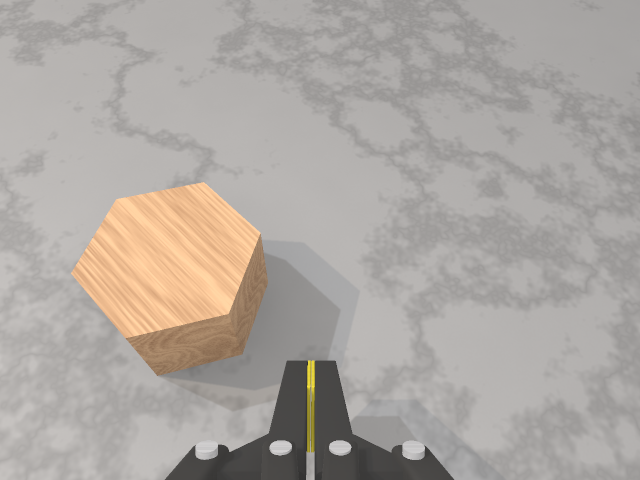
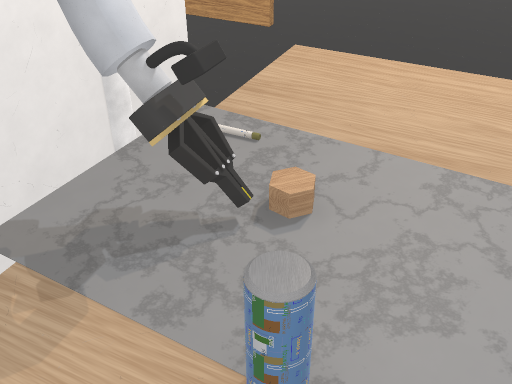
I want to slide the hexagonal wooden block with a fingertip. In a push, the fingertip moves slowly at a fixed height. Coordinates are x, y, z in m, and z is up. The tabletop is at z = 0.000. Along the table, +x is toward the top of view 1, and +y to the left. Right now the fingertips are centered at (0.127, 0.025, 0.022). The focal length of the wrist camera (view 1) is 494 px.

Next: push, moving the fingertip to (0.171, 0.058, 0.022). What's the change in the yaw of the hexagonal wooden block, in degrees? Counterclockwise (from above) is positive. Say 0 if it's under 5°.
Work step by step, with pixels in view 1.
The push goes from (311, 390) to (221, 265).
In view 1, it goes mostly up.
The center of mass is at (180, 278). Projected to the push's height, it's at (178, 273).
The push's line passes right of the center of mass.
Pushing up, right of the center of mass, turns it counterclockwise.
Answer: 17
